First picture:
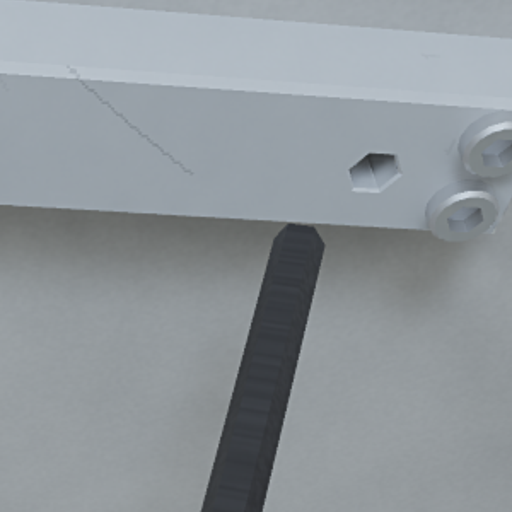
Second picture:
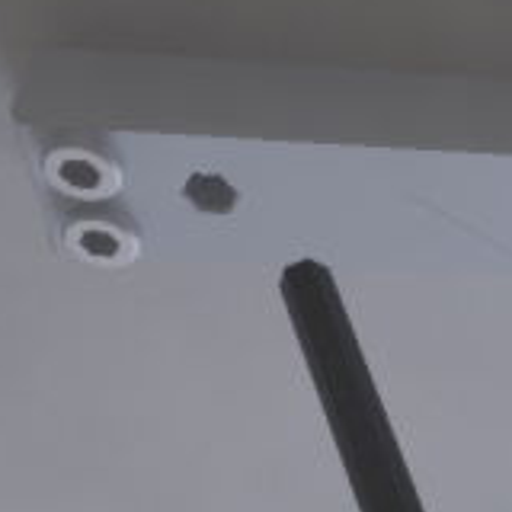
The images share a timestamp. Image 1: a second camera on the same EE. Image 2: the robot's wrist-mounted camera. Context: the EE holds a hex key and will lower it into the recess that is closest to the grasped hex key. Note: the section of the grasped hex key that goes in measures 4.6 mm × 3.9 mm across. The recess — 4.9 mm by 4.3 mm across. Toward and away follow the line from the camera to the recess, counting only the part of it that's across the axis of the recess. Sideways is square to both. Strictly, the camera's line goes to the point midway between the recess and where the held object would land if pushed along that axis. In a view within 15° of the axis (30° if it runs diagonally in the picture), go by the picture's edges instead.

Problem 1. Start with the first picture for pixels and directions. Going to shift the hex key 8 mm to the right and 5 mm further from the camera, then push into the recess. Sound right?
Not yet. Tilt the hex key's tail end 19° to the right and 11° further from the camera, pivoting on its tip. Twist it 14° clockwise, as seen from its tail end. Then make that move, and push it straight in.
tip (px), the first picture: (300, 239)
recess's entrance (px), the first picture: (374, 173)
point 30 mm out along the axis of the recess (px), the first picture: (460, 419)
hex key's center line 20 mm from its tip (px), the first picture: (260, 398)
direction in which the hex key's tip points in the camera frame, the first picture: [0.30, -0.72, 0.63]
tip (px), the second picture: (303, 275)
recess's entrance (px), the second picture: (209, 193)
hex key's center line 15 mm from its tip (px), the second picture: (349, 397)
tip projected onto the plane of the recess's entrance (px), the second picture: (317, 199)
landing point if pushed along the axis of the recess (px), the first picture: (278, 167)
